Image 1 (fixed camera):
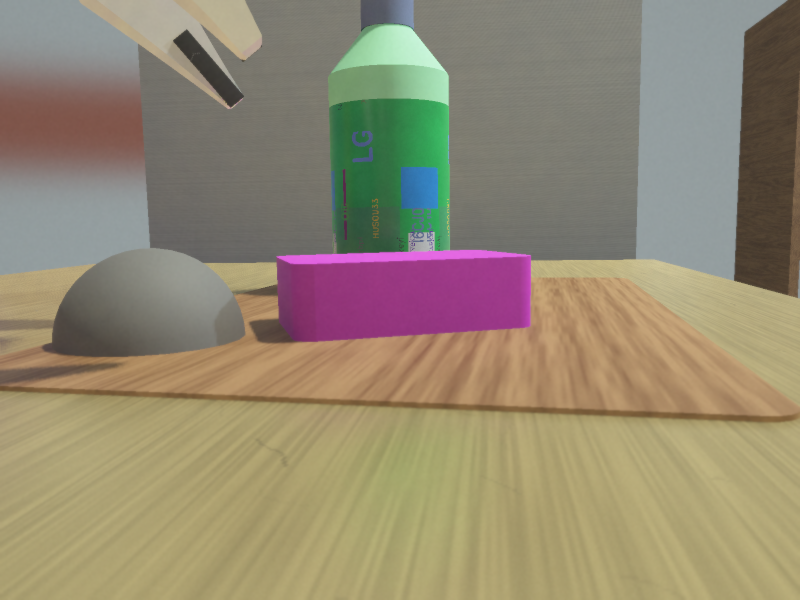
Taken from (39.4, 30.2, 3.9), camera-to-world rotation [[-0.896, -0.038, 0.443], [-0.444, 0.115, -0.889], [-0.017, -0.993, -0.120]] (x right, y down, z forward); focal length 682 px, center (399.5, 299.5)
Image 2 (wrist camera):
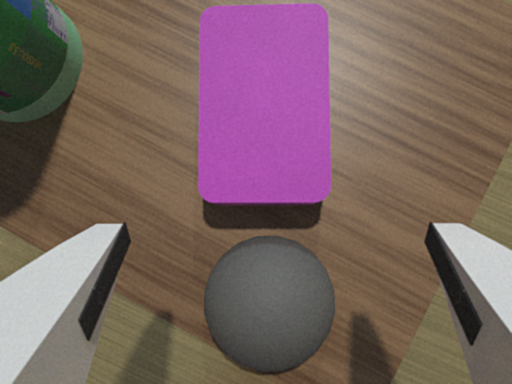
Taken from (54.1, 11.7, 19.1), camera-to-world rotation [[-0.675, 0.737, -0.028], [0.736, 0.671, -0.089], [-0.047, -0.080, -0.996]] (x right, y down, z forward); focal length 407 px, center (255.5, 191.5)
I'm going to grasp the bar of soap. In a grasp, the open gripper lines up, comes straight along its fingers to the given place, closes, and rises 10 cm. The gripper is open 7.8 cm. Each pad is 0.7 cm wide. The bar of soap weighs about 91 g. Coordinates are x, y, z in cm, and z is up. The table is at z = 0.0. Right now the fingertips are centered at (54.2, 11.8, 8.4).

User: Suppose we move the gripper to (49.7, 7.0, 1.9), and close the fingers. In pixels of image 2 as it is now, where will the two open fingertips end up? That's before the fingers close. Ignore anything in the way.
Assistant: (174, 78) and (354, 74)

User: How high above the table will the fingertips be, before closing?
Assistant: 1.9 cm

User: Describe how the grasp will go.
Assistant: It's held firmly, and lifts cleanly.
